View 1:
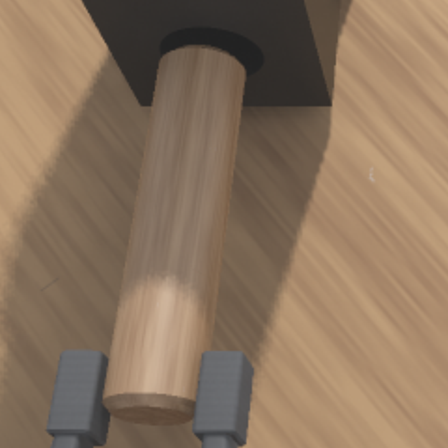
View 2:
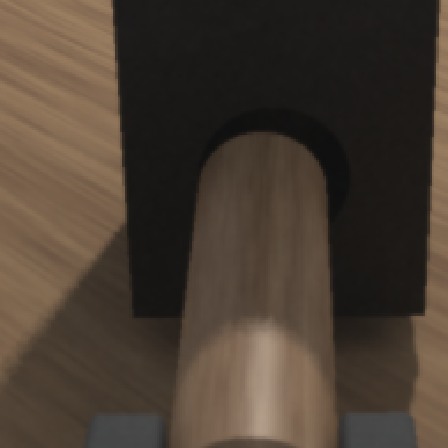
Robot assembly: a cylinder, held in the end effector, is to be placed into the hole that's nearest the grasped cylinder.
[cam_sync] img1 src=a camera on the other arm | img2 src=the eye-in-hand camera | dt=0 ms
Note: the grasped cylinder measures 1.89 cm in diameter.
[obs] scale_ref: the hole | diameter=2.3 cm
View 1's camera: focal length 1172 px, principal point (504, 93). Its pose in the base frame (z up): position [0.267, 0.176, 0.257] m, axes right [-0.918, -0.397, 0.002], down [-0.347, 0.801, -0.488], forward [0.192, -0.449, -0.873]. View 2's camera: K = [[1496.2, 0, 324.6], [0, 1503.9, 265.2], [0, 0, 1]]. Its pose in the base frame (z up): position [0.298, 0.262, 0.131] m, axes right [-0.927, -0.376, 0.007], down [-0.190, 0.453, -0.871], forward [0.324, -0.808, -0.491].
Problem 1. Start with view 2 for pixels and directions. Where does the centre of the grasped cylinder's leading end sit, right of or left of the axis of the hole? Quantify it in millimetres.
1.7 mm left

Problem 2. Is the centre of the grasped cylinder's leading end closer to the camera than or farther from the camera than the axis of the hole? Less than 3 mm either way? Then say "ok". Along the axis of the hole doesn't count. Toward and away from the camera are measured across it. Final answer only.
ok
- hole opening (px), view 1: (212, 54)
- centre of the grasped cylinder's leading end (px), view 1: (203, 62)
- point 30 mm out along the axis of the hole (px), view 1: (195, 175)
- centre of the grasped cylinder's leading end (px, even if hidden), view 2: (262, 184)
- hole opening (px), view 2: (274, 178)
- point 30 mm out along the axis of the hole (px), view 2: (272, 277)
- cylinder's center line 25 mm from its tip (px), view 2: (259, 267)
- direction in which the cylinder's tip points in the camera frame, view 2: [-0.02, -0.49, 0.87]
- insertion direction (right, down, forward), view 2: [-0.02, -0.49, 0.87]
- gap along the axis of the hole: 1.9 mm
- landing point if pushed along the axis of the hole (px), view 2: (262, 179)
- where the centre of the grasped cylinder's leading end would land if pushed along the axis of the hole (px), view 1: (205, 54)
